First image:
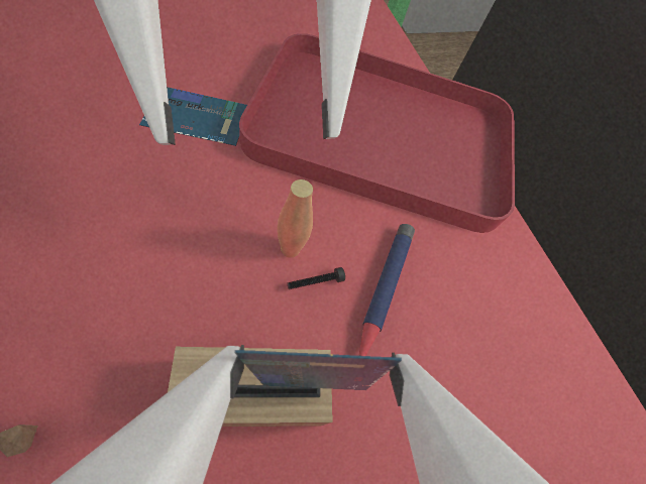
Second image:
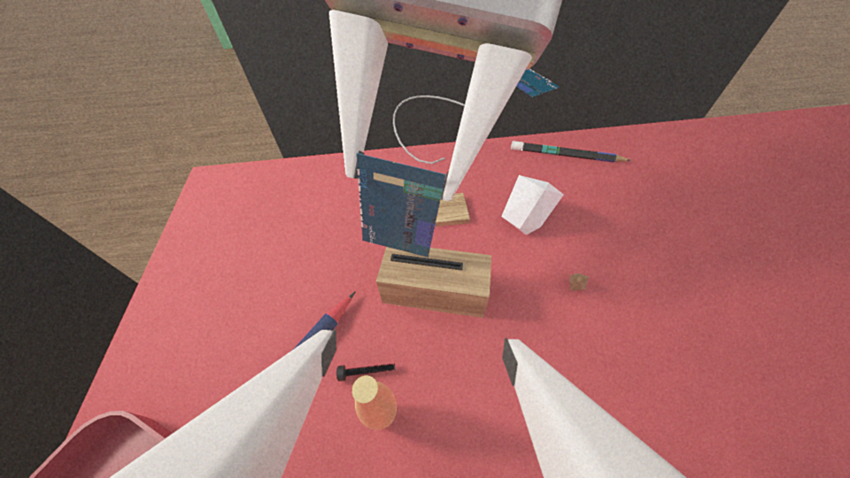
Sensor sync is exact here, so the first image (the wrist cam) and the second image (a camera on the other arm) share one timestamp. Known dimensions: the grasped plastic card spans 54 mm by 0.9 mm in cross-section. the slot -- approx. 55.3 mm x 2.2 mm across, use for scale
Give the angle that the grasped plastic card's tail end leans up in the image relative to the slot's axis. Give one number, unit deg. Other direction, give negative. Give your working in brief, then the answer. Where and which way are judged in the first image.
Bottom at (314, 387)
50 mm back along its center line: (316, 372)
If it were straight, that would be at (332, 370)
The difference has a component of 2.6 px down in the image
At about 2.55 px/mm, that's 2.6 / 2.55 = 1.0 mm
Its tail end leans asin(1.0 / 50) = 1° that way, so its bottom points up in the image
=> -1
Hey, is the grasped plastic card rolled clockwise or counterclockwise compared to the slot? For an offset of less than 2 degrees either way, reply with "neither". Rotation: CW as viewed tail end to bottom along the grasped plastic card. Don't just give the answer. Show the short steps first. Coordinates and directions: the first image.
Across its bottom, its midline runs from (266, 384) to (363, 389)
Matched to the slot, that would run from (266, 387) to (363, 386)
So it's rolled about 3° clockwise
=> Clockwise
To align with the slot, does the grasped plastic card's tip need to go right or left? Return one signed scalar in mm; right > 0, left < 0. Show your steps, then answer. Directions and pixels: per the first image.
Bottom at (314, 387), slot at (266, 390)
Gap along the axis ≈ 12.4 mm
Pushed straight in, it lands at (311, 390)
Its miss has a component of 44.7 px right
Scale that way ≈ 1.81 px/mm
Offset = 44.7 / 1.81 = 24.7 mm
=> -24.7
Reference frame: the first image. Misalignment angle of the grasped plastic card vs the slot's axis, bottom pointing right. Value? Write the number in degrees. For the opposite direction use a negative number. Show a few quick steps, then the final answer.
Bottom at (314, 387)
50 mm back along its center line: (316, 372)
If it were straight, that would be at (332, 370)
The difference has a component of 15.8 px left
At about 2.41 px/mm, that's 15.8 / 2.41 = 6.6 mm
Its tail end leans asin(6.6 / 50) = 8° that way, so its bottom points right
=> 8
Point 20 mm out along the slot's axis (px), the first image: (268, 385)
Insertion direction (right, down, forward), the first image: [-0.16, 0.48, 0.86]
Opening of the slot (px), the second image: (426, 261)
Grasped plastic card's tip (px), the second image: (395, 248)
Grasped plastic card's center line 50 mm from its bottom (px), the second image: (398, 205)
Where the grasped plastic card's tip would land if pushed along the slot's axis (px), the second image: (396, 257)
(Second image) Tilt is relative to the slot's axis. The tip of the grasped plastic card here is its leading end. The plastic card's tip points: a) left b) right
a
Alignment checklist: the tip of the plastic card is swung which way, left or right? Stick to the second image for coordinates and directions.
left
